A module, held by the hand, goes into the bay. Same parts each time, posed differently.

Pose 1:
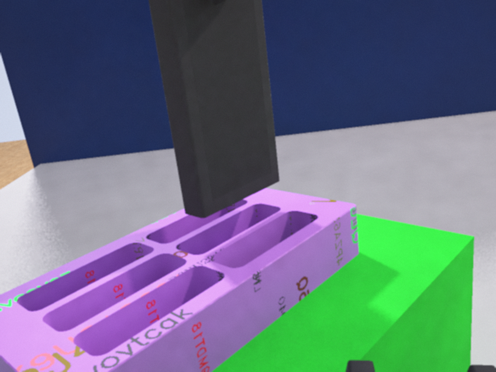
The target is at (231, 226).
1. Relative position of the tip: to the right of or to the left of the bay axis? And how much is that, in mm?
Right, 3 mm

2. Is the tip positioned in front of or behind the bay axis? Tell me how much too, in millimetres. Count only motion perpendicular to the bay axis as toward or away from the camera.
Behind, 1 mm
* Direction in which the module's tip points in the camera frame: [0.12, 0.94, 0.33]
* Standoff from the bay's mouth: 12 mm

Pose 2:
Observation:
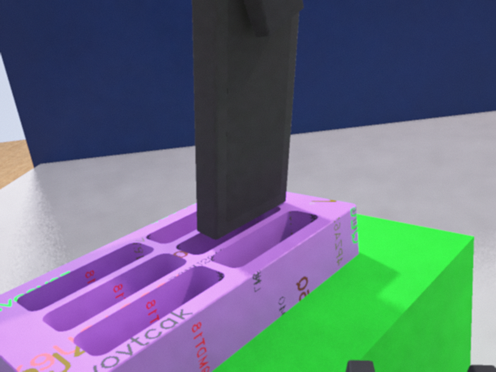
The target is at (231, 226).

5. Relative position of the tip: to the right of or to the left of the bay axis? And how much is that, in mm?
Right, 6 mm

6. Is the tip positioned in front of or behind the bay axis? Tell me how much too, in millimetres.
Behind, 5 mm
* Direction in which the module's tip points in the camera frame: [-0.03, 0.90, 0.44]
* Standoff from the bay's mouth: 2 mm

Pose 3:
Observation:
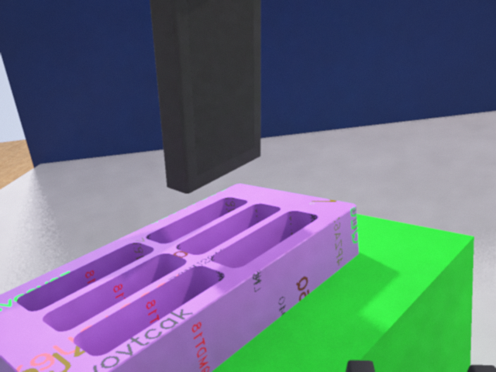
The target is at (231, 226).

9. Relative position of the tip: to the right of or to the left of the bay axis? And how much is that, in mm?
Left, 2 mm

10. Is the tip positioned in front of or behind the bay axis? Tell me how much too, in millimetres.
0 mm
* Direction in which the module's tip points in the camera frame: [0.01, 0.90, 0.43]
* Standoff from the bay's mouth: 23 mm

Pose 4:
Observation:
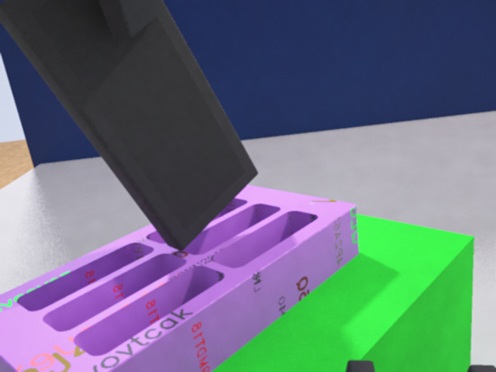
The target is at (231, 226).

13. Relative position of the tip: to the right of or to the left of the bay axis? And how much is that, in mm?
Left, 5 mm

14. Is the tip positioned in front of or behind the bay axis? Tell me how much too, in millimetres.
In front, 5 mm
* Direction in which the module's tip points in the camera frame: [0.44, 0.75, 0.50]
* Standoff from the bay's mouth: 10 mm
